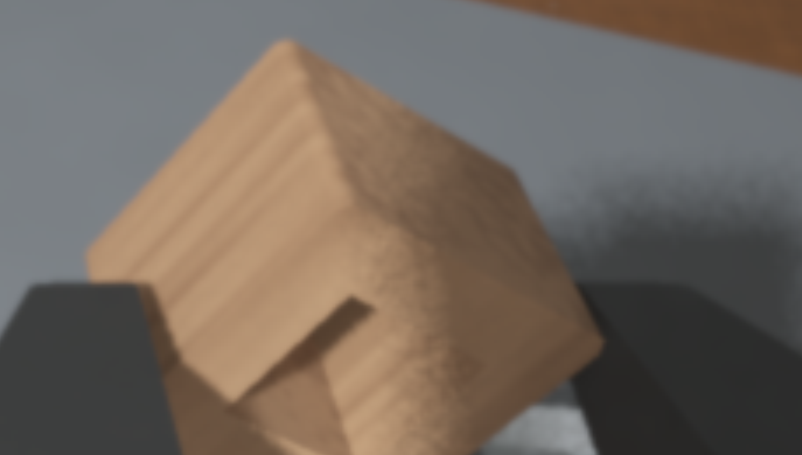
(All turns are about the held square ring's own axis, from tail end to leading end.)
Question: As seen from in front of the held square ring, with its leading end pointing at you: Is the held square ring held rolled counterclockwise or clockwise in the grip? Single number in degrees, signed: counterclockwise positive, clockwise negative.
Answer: 32
